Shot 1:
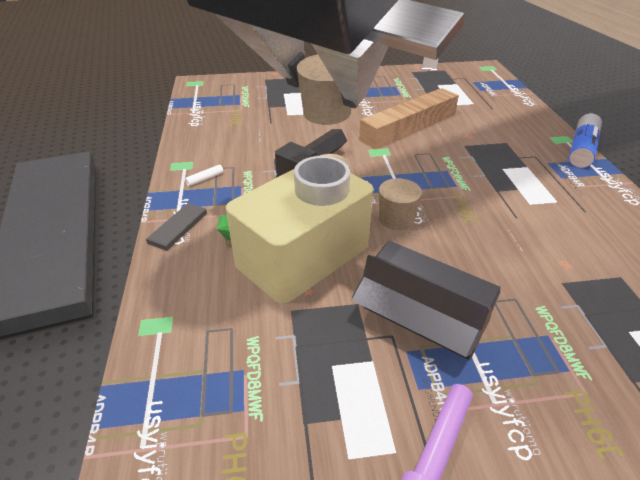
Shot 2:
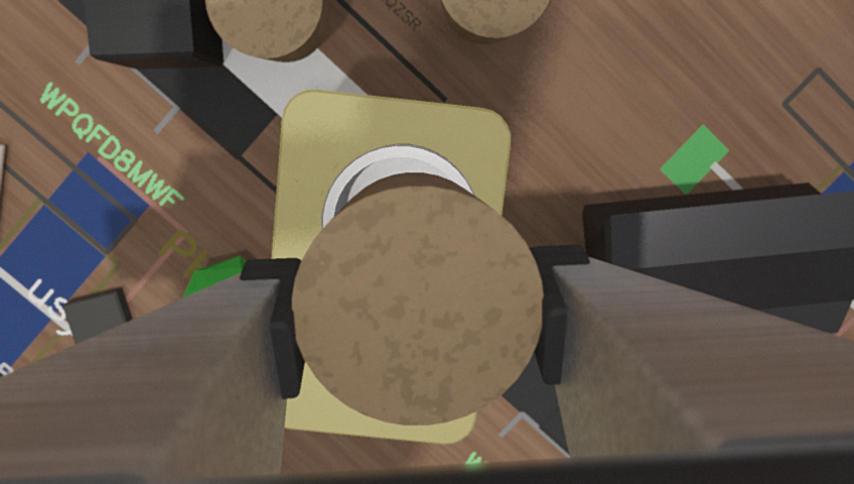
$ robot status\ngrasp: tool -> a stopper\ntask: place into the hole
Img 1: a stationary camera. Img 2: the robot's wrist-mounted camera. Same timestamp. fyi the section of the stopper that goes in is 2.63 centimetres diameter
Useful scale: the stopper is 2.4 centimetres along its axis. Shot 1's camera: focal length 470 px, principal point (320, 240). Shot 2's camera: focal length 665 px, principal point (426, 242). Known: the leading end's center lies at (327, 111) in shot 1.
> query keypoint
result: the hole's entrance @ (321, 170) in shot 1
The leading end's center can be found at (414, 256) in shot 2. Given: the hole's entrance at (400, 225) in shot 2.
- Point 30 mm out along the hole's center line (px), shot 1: (322, 121)
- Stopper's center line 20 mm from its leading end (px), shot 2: (417, 300)
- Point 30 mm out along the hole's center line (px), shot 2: (394, 249)
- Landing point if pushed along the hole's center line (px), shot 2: (416, 224)
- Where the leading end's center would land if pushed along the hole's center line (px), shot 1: (326, 172)

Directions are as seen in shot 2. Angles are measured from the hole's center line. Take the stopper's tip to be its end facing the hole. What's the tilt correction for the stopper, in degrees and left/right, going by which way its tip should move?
2° right

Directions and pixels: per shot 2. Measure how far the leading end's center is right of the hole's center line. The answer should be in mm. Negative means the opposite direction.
3

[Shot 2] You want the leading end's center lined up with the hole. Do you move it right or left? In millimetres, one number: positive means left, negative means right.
3

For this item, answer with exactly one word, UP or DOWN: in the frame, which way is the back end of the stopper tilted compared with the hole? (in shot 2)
DOWN

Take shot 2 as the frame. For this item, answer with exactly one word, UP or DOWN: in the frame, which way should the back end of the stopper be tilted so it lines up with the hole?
UP
